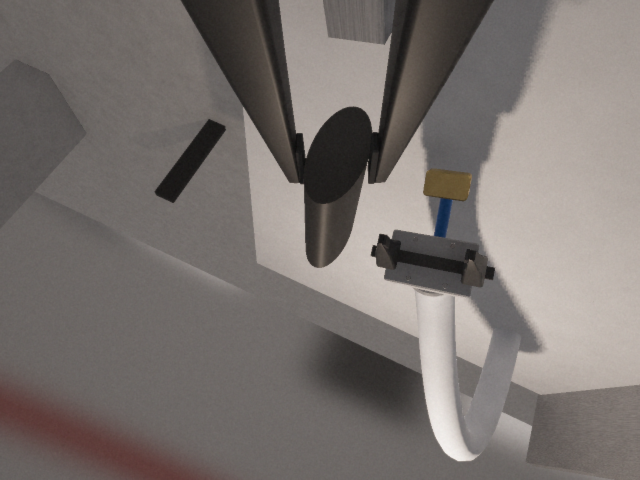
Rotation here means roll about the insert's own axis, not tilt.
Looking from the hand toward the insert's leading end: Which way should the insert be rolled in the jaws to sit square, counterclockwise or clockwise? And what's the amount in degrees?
Counterclockwise, 19°
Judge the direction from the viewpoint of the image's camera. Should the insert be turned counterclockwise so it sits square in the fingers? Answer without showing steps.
Yes
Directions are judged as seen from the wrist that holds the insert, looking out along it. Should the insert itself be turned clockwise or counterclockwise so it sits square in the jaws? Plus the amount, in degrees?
Counterclockwise, 19°
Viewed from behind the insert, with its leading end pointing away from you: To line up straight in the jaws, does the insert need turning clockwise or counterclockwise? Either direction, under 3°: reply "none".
Counterclockwise
